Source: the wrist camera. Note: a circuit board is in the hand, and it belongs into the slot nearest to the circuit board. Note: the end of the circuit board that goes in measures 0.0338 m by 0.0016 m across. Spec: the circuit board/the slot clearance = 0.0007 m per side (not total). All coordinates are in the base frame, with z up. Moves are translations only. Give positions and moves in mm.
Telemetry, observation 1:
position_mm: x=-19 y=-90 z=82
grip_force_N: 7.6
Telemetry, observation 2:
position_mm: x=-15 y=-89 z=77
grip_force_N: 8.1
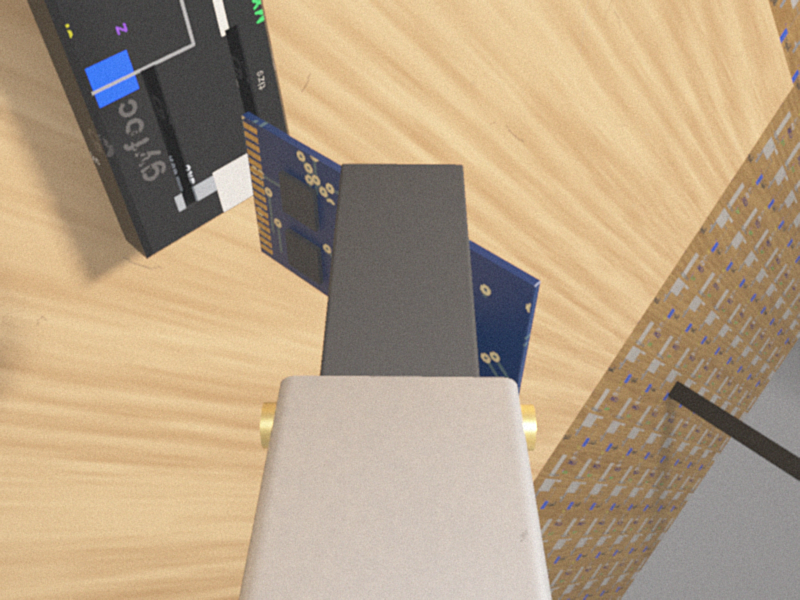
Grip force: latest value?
8.1 N

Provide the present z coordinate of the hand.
77

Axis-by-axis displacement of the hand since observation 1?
x=4 y=1 z=-5

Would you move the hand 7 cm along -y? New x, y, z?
x=-15 y=-159 z=77
